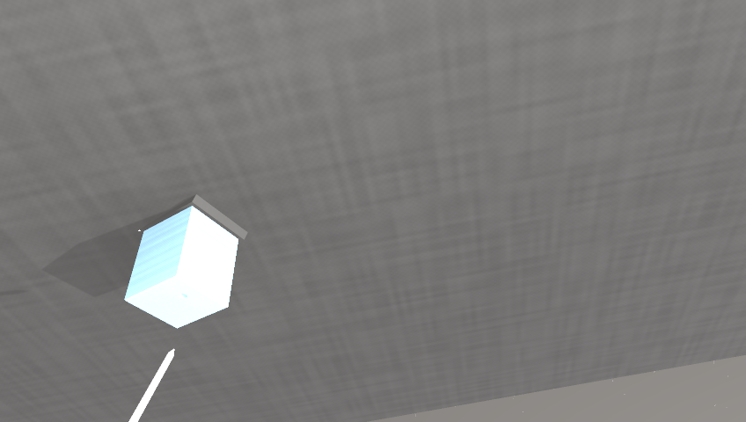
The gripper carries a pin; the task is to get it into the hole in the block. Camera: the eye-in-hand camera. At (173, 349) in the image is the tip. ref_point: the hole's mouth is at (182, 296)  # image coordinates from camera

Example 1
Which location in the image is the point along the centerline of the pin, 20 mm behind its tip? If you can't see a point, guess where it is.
(150, 390)
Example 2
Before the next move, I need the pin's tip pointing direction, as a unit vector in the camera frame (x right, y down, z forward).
[0.00, -0.33, 0.94]
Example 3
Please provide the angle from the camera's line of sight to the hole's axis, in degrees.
59
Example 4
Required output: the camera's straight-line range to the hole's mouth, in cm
20.2 cm
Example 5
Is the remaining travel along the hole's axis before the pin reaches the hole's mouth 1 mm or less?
No
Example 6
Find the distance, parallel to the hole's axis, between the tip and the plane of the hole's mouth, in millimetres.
17.2 mm
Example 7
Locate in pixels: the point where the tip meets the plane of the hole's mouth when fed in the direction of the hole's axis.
(184, 300)
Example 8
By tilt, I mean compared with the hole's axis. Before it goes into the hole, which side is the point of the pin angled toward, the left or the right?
It's angled toward the right.
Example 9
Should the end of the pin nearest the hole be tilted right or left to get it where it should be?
left
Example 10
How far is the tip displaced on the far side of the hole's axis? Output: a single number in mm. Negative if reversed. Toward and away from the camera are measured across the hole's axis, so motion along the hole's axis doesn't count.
2.3
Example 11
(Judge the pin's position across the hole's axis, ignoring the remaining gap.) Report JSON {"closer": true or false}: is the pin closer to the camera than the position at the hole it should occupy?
{"closer": false}
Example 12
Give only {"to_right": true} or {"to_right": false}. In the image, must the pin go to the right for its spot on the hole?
{"to_right": false}
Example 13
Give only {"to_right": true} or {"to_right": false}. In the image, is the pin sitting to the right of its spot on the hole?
{"to_right": true}
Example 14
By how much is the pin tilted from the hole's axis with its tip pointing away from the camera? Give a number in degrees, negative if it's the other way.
28
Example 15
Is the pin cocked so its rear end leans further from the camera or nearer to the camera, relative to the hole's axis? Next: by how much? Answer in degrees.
28° nearer
